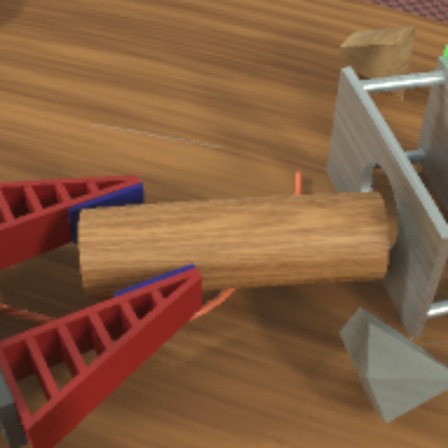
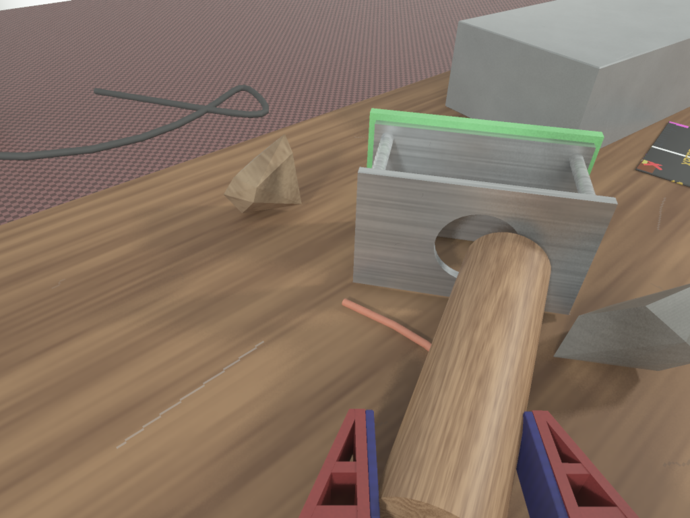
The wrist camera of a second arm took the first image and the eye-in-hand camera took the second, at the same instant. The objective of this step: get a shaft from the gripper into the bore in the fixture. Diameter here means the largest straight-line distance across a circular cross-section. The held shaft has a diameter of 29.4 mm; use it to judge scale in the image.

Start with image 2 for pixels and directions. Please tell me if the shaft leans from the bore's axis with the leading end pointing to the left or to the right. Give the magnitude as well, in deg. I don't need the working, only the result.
right, 12°

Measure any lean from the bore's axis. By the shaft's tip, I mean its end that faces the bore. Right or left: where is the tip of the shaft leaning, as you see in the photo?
right

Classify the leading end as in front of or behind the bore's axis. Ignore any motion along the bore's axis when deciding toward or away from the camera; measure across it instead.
behind

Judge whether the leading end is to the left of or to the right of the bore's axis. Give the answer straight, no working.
right

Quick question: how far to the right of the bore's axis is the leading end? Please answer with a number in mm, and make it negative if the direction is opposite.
9.8

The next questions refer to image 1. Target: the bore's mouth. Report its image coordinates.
[378, 206]

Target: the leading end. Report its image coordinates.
[378, 235]

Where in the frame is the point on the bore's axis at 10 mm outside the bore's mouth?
[351, 211]

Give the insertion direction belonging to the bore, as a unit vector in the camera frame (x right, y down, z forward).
[0.94, -0.23, 0.25]

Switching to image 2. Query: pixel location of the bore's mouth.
[477, 249]

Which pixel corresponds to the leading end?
[506, 266]

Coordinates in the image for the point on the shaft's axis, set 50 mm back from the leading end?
[476, 374]

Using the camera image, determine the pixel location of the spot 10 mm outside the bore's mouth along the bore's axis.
[477, 267]

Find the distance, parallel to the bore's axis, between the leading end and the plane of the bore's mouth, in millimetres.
4.1 mm

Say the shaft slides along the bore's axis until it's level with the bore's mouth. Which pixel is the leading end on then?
[505, 259]

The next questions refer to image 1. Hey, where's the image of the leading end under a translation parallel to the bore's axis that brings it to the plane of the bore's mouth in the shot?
[389, 233]

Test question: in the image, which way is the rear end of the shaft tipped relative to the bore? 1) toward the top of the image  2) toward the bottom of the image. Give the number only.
1

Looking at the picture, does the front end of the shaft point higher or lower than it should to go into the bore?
lower
